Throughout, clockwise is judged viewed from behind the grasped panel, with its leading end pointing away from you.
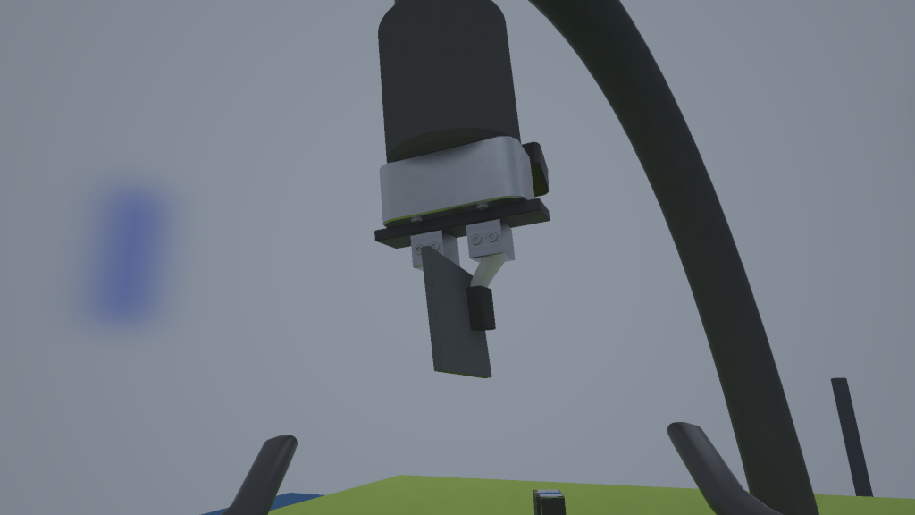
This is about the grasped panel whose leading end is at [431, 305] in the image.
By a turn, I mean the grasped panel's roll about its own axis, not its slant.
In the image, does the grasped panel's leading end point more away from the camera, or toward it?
toward
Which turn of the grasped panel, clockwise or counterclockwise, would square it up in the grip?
counterclockwise
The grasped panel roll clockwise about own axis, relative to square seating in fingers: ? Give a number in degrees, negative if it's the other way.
4
